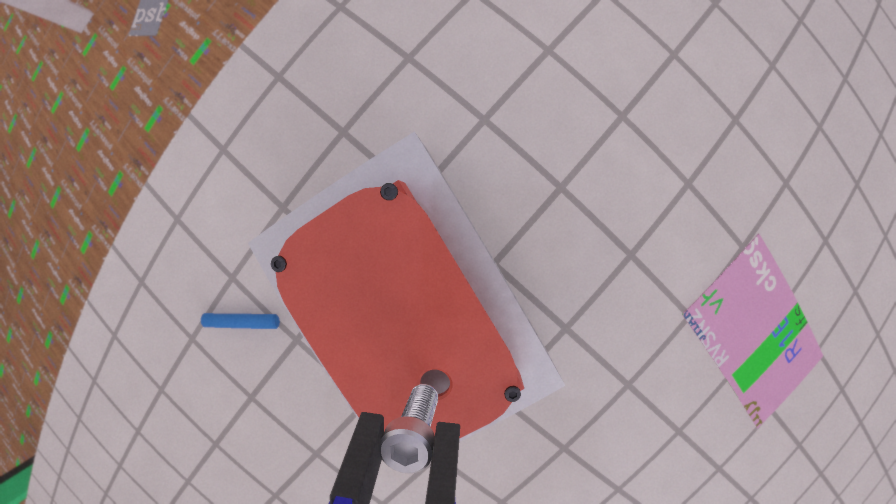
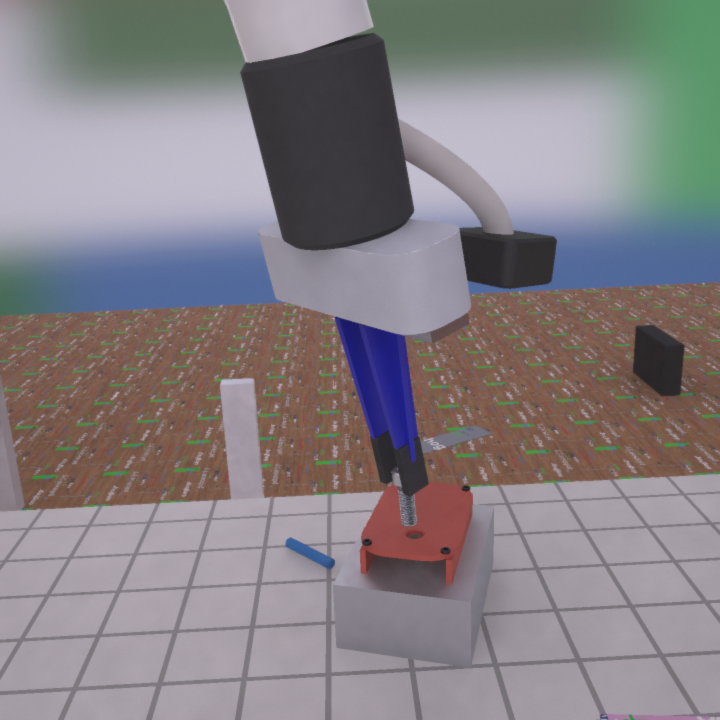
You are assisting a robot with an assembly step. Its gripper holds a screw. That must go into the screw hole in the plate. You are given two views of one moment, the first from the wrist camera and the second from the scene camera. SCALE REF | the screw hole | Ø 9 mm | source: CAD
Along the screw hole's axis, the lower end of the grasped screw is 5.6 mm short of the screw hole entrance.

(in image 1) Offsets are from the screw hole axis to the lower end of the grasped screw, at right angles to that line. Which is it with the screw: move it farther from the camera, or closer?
Move it closer to the camera, 1.8 mm.
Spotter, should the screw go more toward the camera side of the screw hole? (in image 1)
Yes
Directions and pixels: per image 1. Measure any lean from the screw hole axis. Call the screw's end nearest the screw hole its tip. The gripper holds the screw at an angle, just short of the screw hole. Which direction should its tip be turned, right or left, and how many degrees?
Left, 3 degrees
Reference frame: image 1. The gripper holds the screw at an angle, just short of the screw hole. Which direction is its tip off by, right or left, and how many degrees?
Right, 3 degrees
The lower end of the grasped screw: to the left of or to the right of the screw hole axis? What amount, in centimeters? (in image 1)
Left, 0.21 cm
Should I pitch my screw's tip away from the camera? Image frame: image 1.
Yes.
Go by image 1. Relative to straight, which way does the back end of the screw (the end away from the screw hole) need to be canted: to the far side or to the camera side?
Camera side
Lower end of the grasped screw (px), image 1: [424, 395]
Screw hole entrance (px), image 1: [434, 384]
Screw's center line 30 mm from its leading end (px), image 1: [404, 453]
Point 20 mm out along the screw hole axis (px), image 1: [428, 414]
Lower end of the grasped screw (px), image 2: [409, 523]
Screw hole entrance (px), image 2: [414, 533]
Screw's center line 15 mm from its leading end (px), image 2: [406, 496]
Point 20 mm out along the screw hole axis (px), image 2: [413, 498]
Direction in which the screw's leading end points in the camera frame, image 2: [0.11, 0.95, 0.28]
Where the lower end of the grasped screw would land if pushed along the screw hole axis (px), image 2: [409, 533]
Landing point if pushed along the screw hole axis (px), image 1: [426, 388]
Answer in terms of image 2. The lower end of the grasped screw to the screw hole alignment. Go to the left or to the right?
Right
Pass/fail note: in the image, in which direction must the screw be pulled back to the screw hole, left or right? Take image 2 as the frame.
Right
